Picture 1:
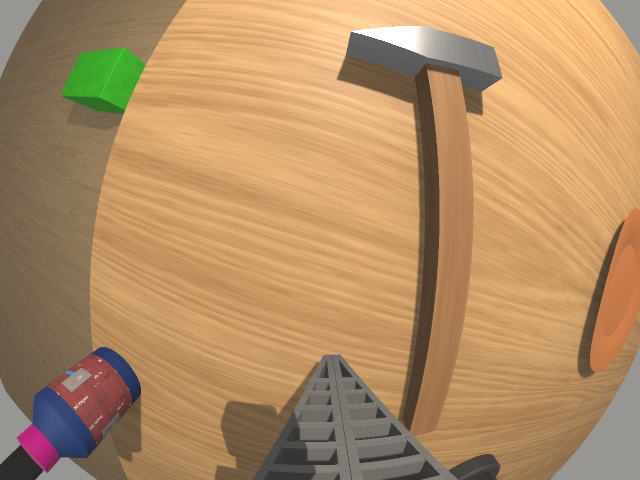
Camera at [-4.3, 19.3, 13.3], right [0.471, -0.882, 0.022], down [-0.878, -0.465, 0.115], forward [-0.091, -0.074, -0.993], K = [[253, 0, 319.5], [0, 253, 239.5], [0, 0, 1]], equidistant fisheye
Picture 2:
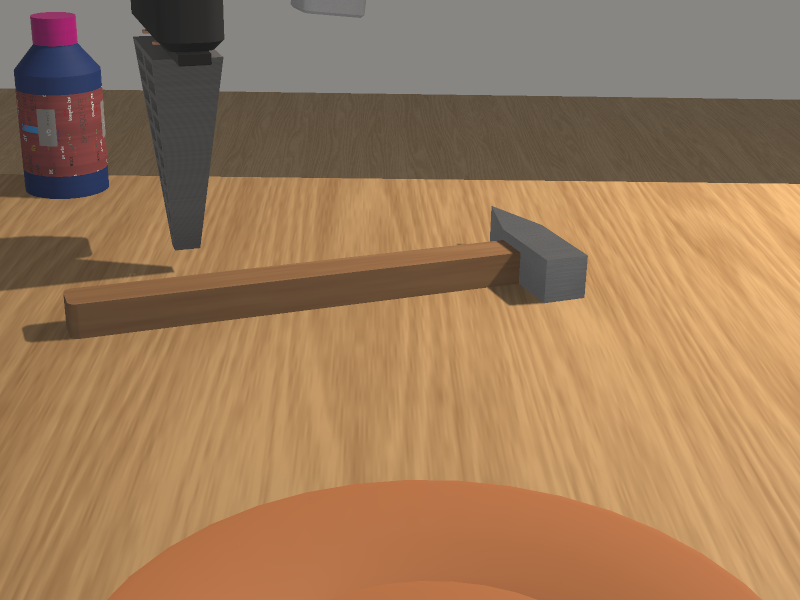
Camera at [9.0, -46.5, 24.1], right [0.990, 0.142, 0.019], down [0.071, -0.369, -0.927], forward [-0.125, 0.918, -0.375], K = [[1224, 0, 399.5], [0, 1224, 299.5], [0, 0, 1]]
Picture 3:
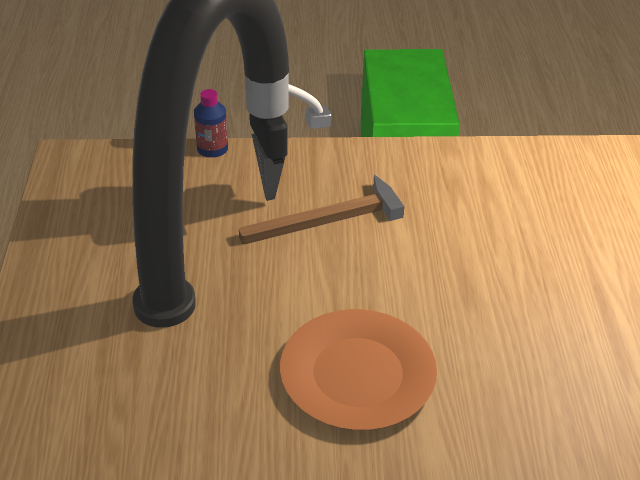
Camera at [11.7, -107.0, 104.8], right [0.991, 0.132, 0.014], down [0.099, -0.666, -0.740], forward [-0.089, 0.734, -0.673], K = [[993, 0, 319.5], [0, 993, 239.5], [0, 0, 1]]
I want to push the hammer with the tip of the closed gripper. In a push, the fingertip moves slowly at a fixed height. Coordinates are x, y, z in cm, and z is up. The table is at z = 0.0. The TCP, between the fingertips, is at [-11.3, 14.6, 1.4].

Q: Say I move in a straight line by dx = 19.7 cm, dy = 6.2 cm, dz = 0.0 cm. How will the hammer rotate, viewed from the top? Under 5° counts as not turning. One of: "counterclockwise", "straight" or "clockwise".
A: clockwise
